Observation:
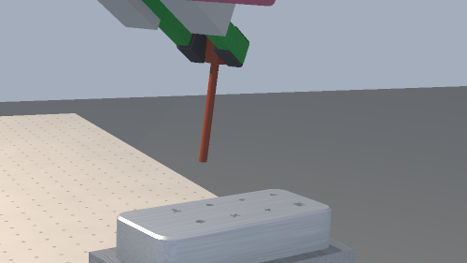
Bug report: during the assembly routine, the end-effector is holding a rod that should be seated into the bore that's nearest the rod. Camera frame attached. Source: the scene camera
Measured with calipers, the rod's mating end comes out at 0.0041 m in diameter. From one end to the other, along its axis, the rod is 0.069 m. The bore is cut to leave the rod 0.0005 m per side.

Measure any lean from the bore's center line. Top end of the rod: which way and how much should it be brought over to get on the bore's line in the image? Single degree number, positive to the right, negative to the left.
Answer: -5°
